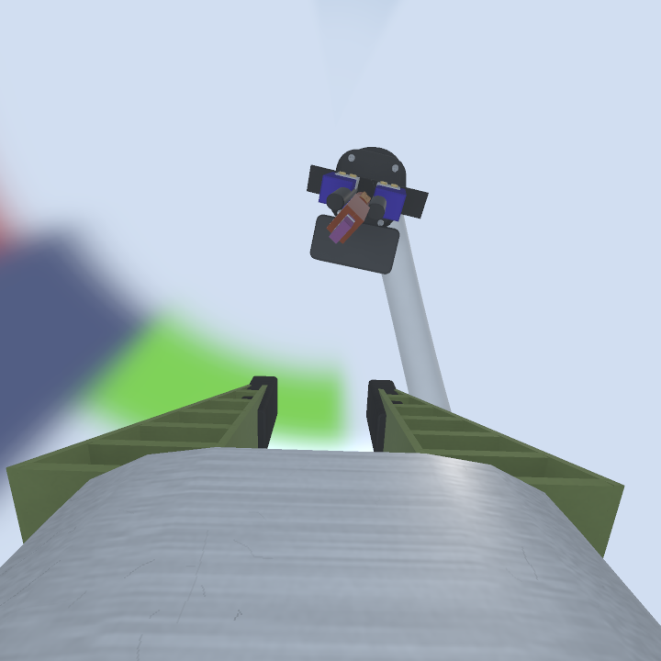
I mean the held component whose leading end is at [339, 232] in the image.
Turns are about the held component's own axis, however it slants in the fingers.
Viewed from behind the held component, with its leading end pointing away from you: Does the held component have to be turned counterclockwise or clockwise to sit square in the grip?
clockwise
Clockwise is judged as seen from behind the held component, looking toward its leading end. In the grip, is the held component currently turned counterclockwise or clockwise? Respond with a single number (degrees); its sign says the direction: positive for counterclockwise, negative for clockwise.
30
